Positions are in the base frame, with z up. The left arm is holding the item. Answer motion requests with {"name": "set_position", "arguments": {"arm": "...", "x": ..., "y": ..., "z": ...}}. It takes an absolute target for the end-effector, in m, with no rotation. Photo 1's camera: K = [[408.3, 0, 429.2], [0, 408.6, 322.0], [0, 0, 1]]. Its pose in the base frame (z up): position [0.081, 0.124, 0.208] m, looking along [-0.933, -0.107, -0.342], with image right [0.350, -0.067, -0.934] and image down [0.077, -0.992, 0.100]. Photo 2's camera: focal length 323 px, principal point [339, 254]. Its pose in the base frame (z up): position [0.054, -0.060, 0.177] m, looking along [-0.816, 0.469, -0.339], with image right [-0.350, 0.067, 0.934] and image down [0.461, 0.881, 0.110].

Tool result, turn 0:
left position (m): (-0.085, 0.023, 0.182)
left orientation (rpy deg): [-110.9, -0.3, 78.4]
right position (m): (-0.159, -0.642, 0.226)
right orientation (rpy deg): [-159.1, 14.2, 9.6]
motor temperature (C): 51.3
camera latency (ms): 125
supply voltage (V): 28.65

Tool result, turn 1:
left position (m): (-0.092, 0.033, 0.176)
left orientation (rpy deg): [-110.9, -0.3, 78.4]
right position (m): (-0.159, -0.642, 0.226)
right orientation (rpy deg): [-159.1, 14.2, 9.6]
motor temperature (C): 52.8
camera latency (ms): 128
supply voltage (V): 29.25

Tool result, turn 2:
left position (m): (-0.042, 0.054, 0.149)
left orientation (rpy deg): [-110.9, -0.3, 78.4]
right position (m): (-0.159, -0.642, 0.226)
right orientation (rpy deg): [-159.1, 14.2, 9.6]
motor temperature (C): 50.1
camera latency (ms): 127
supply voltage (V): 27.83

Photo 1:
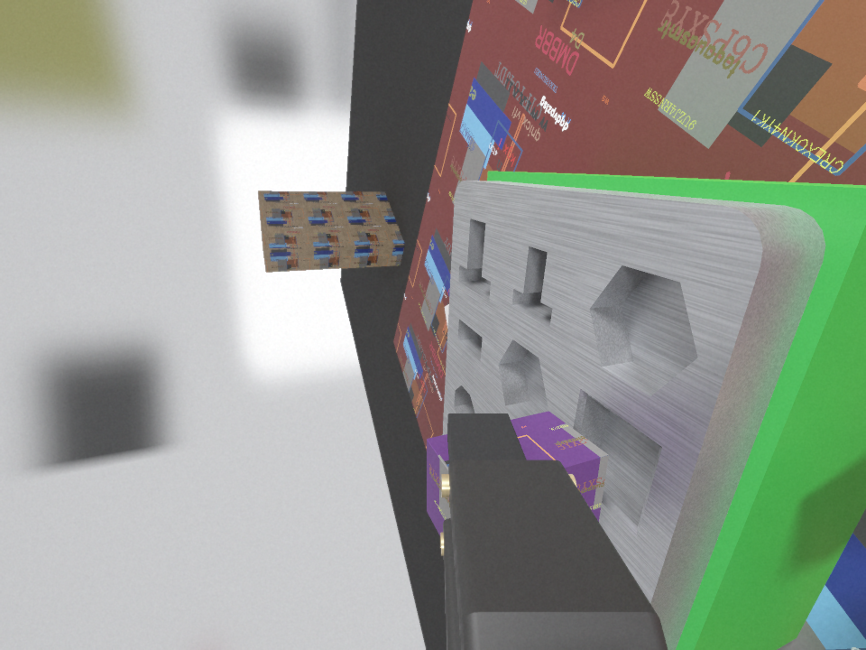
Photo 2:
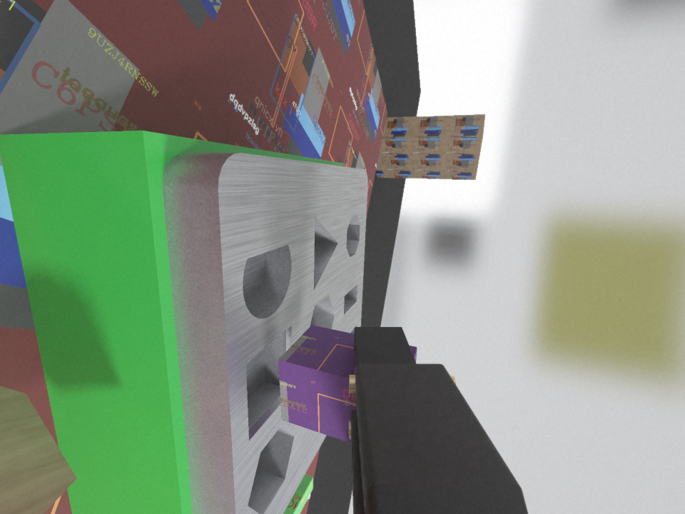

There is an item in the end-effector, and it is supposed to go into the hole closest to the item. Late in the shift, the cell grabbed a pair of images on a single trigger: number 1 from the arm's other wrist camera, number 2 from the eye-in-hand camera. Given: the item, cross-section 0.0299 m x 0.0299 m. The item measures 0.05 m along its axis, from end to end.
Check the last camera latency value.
127 ms
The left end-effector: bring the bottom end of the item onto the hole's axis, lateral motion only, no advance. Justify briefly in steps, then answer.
Now at (-0.042, 0.054, 0.149)
Move by (0.006, 0.003, 0.000)
x: -0.042 + 0.006 = -0.036
y: 0.054 + 0.003 = 0.057
z: 0.149 + 0.000 = 0.149
Answer: {"name": "set_position", "arguments": {"arm": "left", "x": -0.036, "y": 0.057, "z": 0.149}}
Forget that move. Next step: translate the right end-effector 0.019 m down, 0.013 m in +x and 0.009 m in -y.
{"name": "set_position", "arguments": {"arm": "right", "x": -0.146, "y": -0.651, "z": 0.207}}
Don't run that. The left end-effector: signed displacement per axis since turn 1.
(0.050, 0.021, -0.027)
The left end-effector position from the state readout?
(-0.042, 0.054, 0.149)
